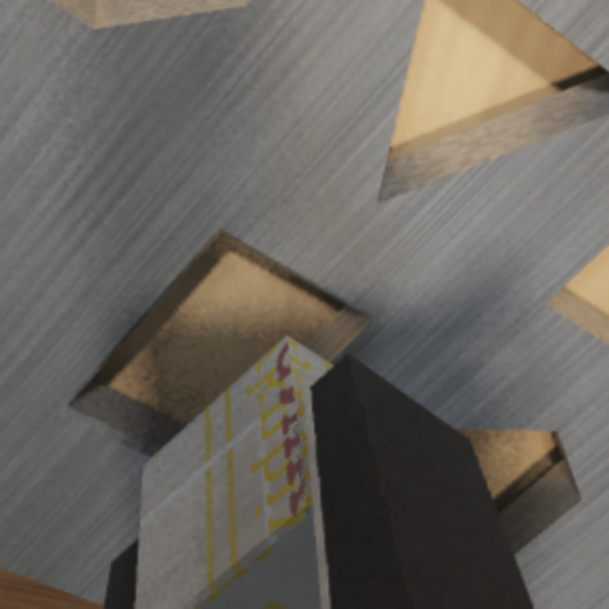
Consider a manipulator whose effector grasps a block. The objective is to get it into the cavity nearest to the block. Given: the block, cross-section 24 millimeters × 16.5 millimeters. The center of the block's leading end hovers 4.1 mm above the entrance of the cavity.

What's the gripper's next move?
Tilt the block's tail end 2° to the right, pivoting on its leading end. Twist it 4° anticlockwise, as seen from its tail end. Move the block 4.6 mm to the left and 6.6 mm nearer to the camera. Then slide it straight in.
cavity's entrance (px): (220, 369)
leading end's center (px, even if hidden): (269, 433)
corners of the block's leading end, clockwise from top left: (150, 460), (287, 337), (390, 404), (253, 518)
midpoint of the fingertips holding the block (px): (285, 503)
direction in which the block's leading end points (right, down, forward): [-0.06, -0.47, 0.88]
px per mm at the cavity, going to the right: 9.0
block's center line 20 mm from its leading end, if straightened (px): (292, 595)
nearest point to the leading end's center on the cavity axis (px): (222, 396)
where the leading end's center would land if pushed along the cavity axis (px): (265, 405)
